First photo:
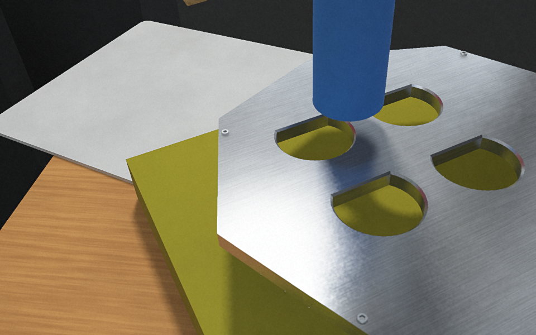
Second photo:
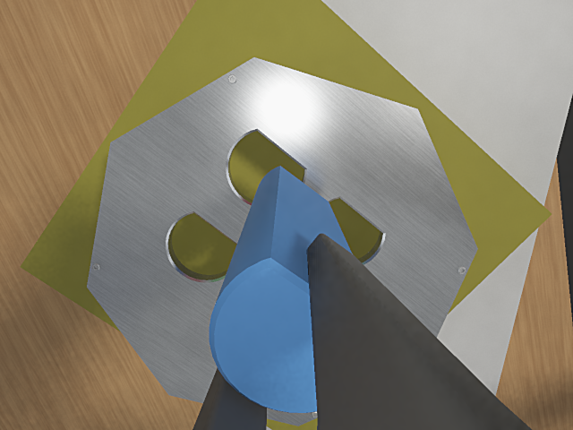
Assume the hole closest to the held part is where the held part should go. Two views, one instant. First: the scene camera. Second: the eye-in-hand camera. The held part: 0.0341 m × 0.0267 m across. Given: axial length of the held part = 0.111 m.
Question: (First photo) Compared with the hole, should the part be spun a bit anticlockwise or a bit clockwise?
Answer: clockwise
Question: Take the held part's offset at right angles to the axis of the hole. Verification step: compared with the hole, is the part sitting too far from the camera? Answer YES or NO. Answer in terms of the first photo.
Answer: YES
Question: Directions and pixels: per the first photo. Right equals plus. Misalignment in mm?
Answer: 15.5 mm
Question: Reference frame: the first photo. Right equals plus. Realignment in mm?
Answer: -15.5 mm
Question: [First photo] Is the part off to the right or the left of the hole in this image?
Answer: The right
